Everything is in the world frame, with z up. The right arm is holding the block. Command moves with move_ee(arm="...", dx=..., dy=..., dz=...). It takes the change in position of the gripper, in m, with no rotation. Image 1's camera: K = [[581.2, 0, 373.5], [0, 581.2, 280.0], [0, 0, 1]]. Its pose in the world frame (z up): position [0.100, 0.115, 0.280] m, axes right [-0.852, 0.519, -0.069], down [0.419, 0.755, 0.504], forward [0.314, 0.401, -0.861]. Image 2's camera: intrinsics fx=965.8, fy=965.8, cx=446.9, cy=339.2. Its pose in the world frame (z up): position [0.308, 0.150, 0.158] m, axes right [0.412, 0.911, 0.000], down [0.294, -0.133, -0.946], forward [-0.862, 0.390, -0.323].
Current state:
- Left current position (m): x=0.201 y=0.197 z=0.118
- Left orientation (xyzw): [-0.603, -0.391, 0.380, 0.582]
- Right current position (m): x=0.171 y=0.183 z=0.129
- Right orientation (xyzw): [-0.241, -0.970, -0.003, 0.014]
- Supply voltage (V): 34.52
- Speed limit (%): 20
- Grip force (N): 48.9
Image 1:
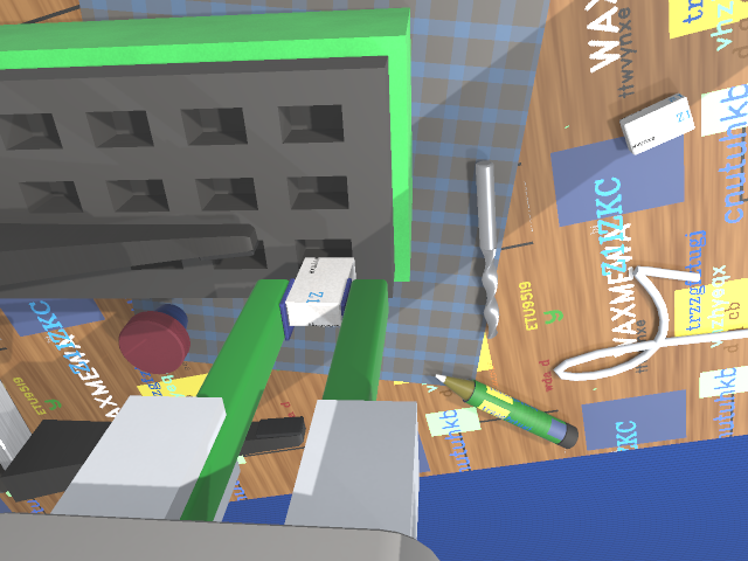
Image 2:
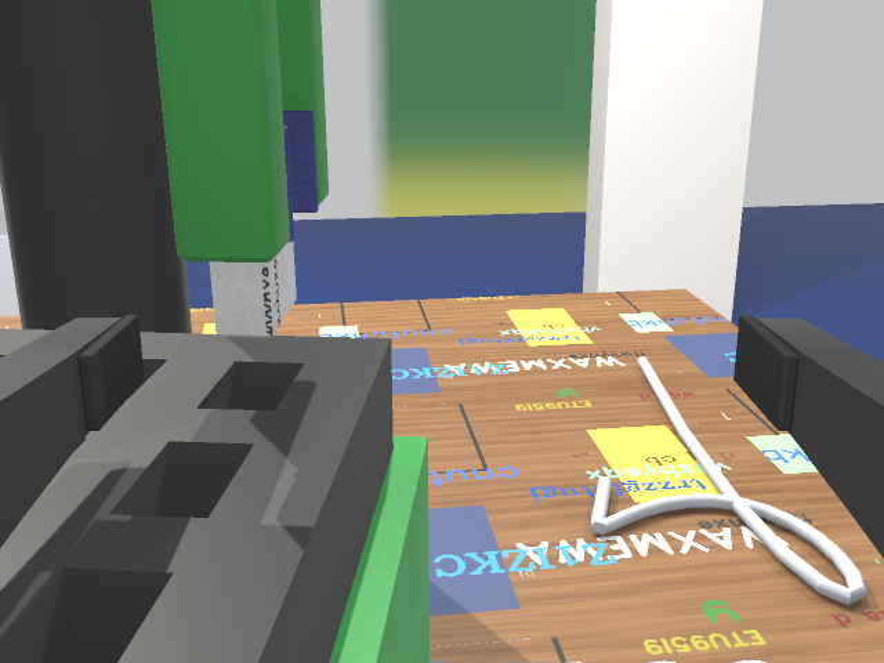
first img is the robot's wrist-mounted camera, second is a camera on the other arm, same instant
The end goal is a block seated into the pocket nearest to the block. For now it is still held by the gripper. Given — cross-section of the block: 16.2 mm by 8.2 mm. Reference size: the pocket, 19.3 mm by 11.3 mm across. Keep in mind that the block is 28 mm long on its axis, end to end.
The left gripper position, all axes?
x=0.201 y=0.197 z=0.118
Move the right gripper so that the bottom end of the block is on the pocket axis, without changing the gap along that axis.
move_ee(arm="right", dx=0.003, dy=-0.002, dz=0.000)
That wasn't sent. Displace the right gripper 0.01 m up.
move_ee(arm="right", dx=0.000, dy=0.000, dz=0.010)
